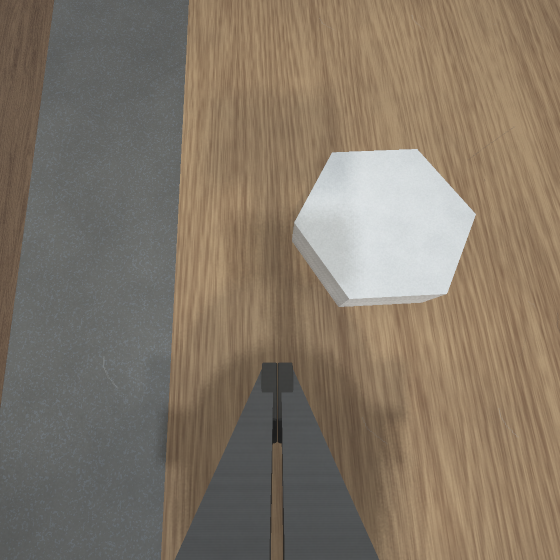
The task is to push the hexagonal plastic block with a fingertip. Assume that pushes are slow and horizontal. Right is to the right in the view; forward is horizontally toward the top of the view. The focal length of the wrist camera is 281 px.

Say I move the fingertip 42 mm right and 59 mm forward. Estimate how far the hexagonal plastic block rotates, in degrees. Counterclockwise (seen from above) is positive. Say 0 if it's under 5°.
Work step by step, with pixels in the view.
The push goes from (277, 372) to (362, 247).
In the view, it goes mostly up.
The center of mass is at (377, 228).
The push's line passes through the center of mass.
Pushing up, through the center of mass, slides it with almost no turn.
Answer: 0
